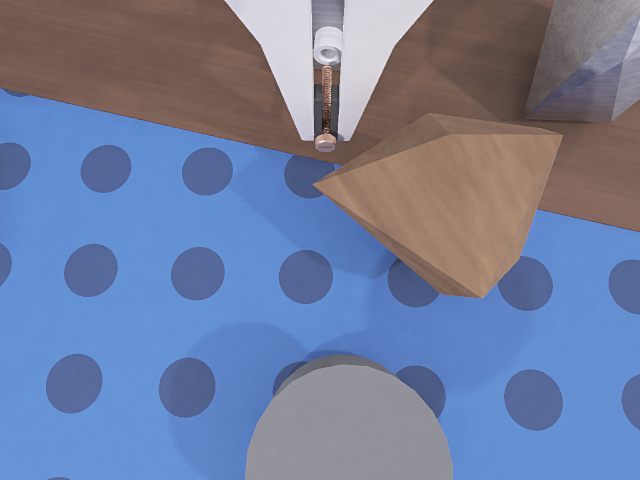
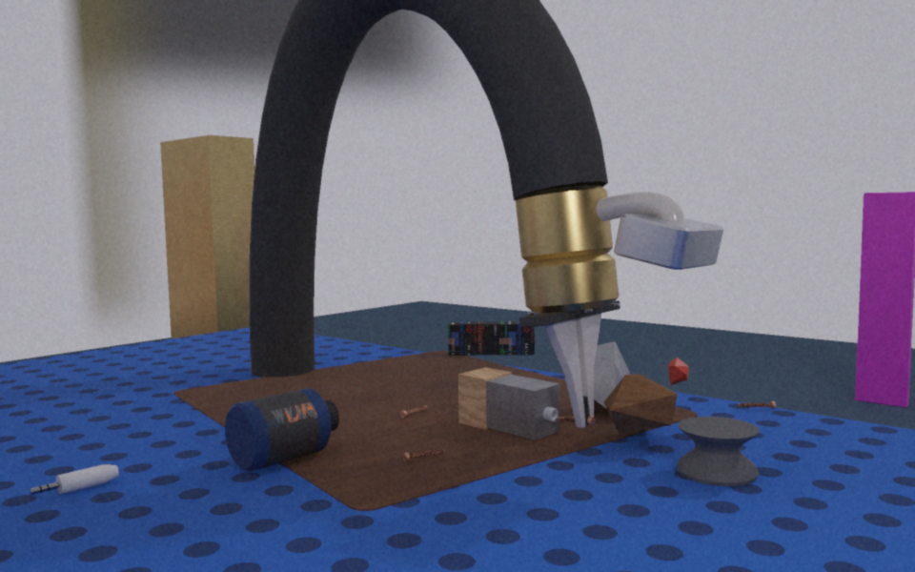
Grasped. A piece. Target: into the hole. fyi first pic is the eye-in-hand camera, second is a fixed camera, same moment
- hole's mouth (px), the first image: [328, 55]
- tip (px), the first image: [326, 68]
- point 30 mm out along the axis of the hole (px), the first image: [318, 152]
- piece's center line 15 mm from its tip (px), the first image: [326, 112]
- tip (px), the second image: [558, 418]
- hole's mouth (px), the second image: [554, 415]
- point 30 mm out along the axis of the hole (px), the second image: [592, 423]
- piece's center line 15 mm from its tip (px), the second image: [577, 419]
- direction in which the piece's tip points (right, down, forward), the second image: [-0.75, 0.07, 0.65]
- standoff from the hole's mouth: 3 mm
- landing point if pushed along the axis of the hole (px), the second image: [554, 417]
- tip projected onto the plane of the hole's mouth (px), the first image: [327, 59]
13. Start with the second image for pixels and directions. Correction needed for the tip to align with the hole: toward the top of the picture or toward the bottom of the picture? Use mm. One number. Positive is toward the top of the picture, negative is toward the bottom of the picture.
+2
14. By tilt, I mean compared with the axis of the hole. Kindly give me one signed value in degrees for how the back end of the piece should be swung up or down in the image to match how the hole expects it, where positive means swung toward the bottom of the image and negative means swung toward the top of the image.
+8°
